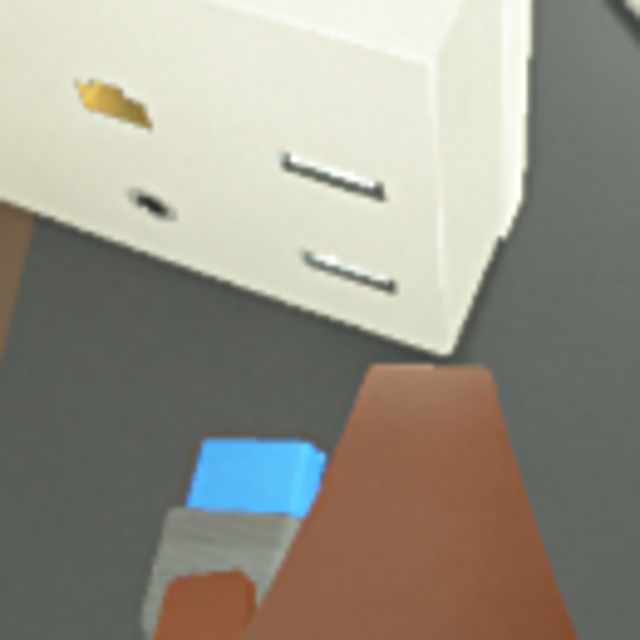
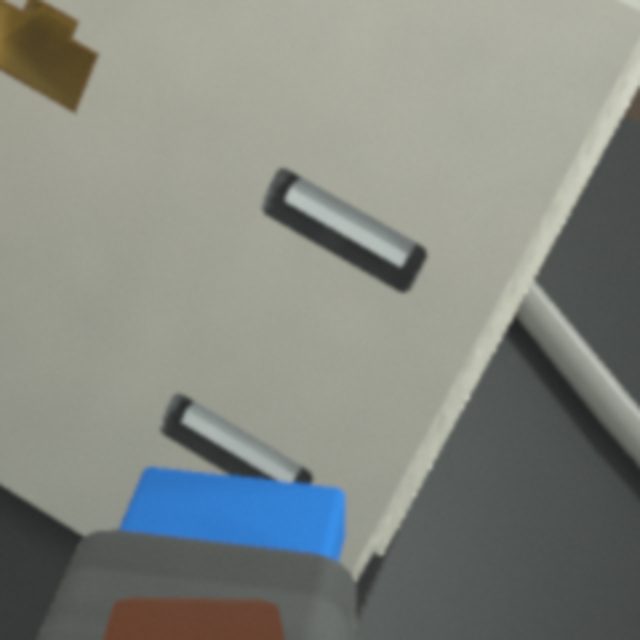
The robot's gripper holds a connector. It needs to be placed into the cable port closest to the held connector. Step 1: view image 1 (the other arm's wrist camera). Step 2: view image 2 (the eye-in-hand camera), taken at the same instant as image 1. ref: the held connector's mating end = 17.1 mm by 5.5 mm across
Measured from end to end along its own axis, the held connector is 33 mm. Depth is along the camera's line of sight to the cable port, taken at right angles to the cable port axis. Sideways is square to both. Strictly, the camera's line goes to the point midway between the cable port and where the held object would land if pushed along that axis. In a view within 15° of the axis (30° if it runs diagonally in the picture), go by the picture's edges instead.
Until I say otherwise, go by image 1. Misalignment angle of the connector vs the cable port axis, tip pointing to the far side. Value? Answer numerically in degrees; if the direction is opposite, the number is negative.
4
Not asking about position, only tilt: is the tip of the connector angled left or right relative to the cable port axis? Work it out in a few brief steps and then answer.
Tip at (263, 448)
10 mm back along its center line: (247, 515)
If it were straight, that would be at (234, 512)
The difference has a component of 13.2 px right
At about 7.48 px/mm, that's 13.2 / 7.48 = 1.8 mm
Its back end leans asin(1.8 / 10) = 10° that way, so its tip points left
Final answer: left
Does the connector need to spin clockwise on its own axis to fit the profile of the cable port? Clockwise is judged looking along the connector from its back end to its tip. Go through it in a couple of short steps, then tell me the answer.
Across its tip, its midline runs from (212, 446) to (317, 449)
Matched to the cable port, that would run from (203, 437) to (324, 458)
So it's rolled about 22° counterclockwise
Final answer: yes
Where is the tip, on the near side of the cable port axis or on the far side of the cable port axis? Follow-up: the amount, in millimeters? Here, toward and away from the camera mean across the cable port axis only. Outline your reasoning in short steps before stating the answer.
Image 1: tip at (263, 448), cable port at (330, 175)
Image 2: tip at (243, 503), cable port at (343, 230)
Let g be the gap along the axis, d the offset away from image 1's camera, and s the offset to the right in image 1
s ≈ 7.9 mm
In image 1 it looks 37.5 mm out along the axis: 0.89 g + 0.45 d - 0.01 s = 37.5
In image 2 it looks 22.6 mm out along the axis: 0.52 g + 0.85 d + 0.08 s = 22.6
Solving: g = 42.2 mm, d = 0.0 mm
Final answer: 0.0 mm
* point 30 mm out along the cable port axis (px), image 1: (246, 348)
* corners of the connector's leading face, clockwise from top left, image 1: (201, 438), (308, 441), (327, 457), (222, 454)
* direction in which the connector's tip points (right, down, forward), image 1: [0.16, -0.81, 0.56]
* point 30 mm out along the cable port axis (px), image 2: (231, 366)
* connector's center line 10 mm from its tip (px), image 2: (218, 579)
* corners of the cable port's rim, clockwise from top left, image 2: (279, 164), (431, 250), (407, 296), (257, 210)
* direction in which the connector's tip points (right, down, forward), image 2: [0.18, -0.37, 0.91]
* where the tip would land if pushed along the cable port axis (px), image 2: (397, 287)
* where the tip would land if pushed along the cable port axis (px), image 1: (378, 199)
